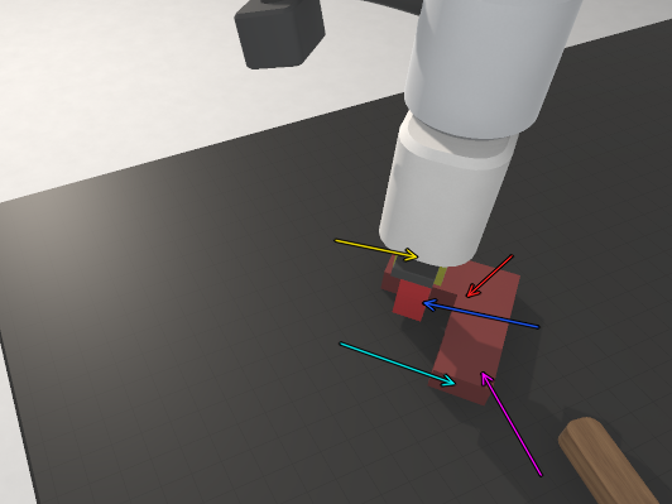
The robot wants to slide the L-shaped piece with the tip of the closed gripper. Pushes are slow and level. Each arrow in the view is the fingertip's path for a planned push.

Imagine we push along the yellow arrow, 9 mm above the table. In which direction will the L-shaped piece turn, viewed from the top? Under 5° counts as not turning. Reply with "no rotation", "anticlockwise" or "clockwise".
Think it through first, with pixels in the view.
The push goes from [335, 240] to [416, 256].
In the view, it goes mostly right.
The center of mass is at [457, 309].
The push's line passes above the center of mass.
Pushing right, above the center of mass, turns it clockwise.
Answer: clockwise
